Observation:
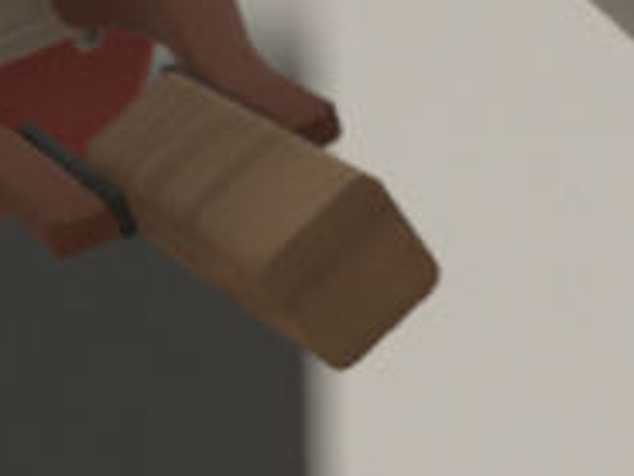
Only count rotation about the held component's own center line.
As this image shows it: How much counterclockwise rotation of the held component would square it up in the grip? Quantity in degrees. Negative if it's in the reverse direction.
-18.7
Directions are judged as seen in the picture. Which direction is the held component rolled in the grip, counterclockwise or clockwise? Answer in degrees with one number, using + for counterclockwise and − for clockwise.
+18.7
